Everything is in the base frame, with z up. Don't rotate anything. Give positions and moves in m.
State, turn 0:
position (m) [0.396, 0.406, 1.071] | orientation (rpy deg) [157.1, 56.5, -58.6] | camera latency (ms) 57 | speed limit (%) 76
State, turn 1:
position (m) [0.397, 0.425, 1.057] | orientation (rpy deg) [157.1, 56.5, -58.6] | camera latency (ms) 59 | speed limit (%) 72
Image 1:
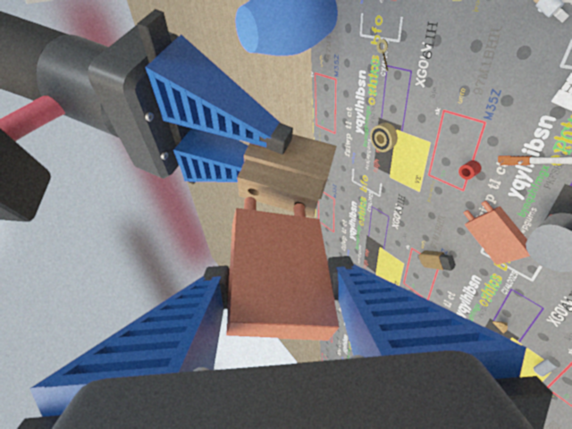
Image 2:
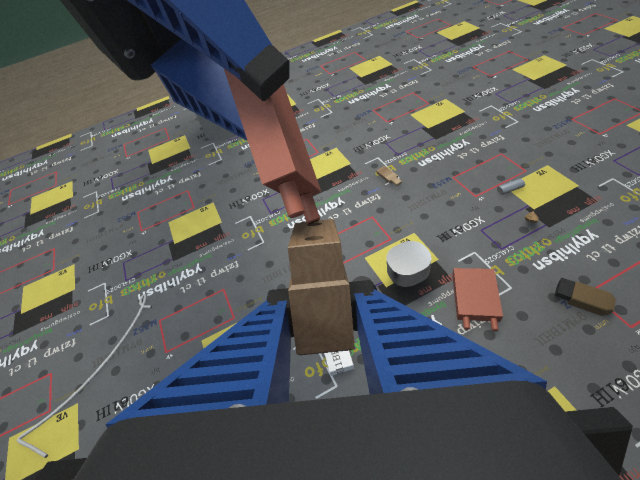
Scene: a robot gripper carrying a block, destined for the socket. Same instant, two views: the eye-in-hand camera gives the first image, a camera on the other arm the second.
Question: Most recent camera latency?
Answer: 59 ms
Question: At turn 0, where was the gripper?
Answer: [0.396, 0.406, 1.071]
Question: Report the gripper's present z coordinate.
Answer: 1.057 m
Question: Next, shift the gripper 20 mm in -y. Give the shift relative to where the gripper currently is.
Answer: [0.000, -0.020, 0.000]
